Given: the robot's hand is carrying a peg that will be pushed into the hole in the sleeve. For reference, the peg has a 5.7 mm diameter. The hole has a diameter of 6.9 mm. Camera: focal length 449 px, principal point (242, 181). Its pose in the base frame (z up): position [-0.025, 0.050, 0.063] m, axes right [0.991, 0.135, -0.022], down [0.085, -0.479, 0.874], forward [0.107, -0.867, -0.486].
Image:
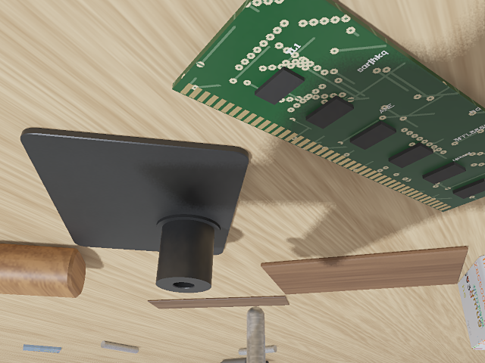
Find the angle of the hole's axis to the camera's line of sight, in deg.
74°
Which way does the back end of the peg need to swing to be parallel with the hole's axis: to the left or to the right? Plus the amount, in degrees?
left, 1°
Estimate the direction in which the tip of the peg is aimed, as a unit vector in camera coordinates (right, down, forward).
[0.00, -0.90, 0.44]
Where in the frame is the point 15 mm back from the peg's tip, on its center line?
(256, 357)
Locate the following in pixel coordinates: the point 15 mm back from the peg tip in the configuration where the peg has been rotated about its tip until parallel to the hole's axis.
(255, 357)
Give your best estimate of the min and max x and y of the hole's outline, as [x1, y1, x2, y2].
[173, 282, 194, 288]
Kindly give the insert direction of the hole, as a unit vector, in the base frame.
[0.00, 0.00, -1.00]
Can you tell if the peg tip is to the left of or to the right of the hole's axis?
right
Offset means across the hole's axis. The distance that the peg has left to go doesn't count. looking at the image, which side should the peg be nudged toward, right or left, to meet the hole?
left
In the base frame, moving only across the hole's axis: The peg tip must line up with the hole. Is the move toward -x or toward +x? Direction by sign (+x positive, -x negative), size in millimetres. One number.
-23
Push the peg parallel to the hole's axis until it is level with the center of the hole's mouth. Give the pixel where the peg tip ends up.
(255, 287)
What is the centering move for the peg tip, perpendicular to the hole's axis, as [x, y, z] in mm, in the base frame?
[-23.1, -3.2, 0.0]
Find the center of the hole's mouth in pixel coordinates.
(183, 285)
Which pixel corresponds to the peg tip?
(255, 306)
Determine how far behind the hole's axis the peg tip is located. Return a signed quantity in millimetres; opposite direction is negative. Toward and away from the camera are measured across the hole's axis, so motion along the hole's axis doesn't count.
-1
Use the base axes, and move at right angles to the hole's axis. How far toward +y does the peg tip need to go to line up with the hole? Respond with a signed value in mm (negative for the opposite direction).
-3
